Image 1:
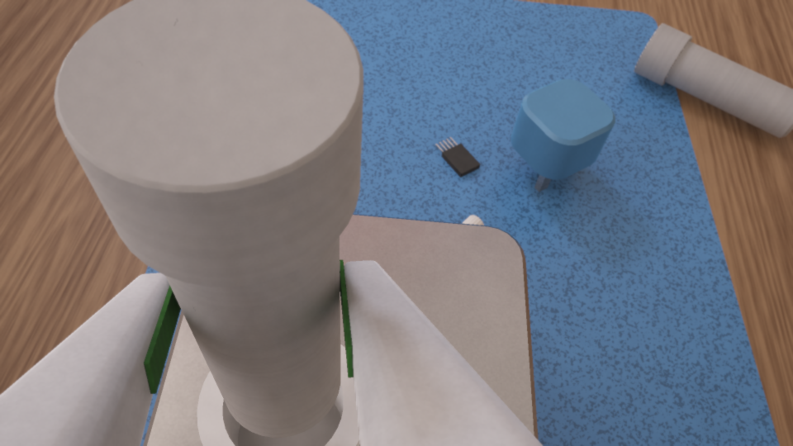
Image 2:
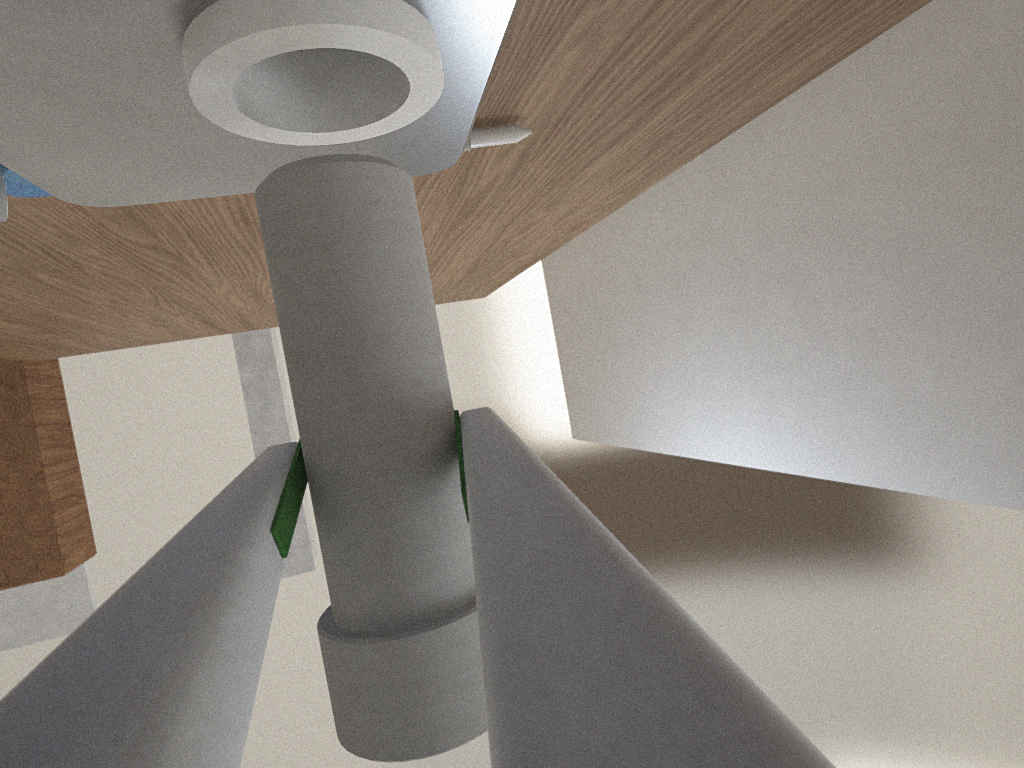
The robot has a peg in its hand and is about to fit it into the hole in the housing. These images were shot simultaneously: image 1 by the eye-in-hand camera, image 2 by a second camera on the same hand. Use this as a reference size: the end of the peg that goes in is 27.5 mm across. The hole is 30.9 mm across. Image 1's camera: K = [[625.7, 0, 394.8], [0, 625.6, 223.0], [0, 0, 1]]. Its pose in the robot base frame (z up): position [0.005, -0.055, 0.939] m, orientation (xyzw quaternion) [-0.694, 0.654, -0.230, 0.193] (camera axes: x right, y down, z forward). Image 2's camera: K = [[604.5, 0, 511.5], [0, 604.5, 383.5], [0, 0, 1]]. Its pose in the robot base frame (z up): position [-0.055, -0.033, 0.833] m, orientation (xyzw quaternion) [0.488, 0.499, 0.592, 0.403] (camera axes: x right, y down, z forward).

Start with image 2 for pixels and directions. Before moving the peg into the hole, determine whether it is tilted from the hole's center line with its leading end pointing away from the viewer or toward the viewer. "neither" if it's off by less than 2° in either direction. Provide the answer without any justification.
neither

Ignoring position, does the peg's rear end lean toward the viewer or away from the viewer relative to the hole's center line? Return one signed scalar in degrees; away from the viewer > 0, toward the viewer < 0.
0

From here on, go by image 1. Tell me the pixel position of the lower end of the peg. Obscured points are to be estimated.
(283, 381)

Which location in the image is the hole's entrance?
(283, 402)

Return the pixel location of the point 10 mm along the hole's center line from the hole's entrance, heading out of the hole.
(280, 389)

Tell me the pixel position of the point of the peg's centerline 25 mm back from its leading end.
(273, 337)

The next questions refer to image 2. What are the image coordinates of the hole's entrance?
(324, 96)

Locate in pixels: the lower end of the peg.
(334, 179)

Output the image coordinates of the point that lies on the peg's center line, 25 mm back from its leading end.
(359, 317)

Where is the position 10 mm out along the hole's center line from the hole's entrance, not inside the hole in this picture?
(334, 151)

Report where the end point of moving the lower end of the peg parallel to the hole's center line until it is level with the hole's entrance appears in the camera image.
(318, 97)

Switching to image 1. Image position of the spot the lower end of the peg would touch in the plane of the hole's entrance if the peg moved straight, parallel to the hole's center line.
(287, 402)

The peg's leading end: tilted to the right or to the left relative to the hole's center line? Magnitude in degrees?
0°

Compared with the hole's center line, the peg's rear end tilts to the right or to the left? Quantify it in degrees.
0°
